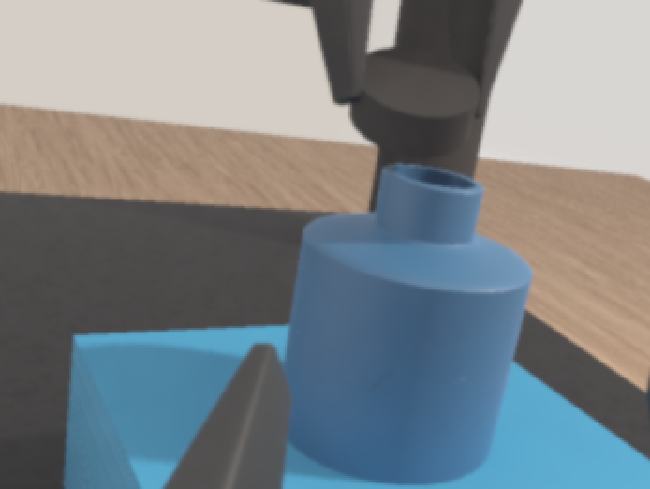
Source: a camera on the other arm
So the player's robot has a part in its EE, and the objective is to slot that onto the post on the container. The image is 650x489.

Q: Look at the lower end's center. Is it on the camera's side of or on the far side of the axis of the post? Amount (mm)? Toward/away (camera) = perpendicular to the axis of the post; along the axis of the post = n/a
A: Hard to tell from this view: somewhere between 3.0 mm to the far side and 16.0 mm to the far side. I'd look again from closer, or from another side.

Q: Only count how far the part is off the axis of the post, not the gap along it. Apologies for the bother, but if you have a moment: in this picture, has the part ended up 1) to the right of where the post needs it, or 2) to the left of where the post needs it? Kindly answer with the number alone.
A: 2

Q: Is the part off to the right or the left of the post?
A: It's off to the left.

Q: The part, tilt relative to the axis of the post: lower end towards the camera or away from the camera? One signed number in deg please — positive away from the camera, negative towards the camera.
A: 26

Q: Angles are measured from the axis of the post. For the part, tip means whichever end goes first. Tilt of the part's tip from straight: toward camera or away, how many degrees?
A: Away, 26°
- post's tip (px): (434, 177)
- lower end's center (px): (409, 121)
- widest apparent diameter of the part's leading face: 122 px
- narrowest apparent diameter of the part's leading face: 67 px
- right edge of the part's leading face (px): (468, 134)
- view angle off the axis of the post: 80 degrees
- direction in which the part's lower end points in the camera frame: [-0.21, 0.70, 0.68]
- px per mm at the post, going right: 3.4
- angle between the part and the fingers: 42 degrees
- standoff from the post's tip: 13.7 mm
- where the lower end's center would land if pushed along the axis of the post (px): (401, 166)
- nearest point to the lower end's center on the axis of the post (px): (443, 130)
